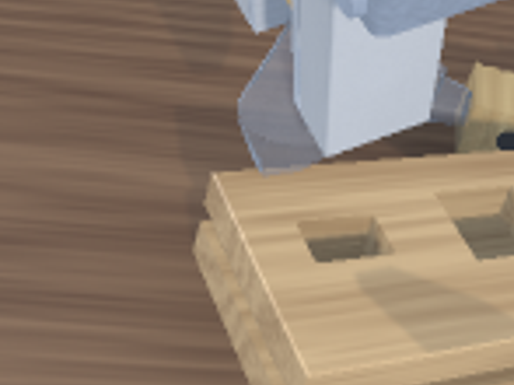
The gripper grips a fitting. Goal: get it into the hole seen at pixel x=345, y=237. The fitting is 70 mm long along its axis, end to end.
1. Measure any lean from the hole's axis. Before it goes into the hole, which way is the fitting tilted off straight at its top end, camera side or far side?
Camera side
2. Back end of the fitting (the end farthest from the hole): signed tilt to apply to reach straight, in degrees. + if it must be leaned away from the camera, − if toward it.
5°
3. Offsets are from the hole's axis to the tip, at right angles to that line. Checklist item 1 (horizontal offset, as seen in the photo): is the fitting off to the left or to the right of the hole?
Left
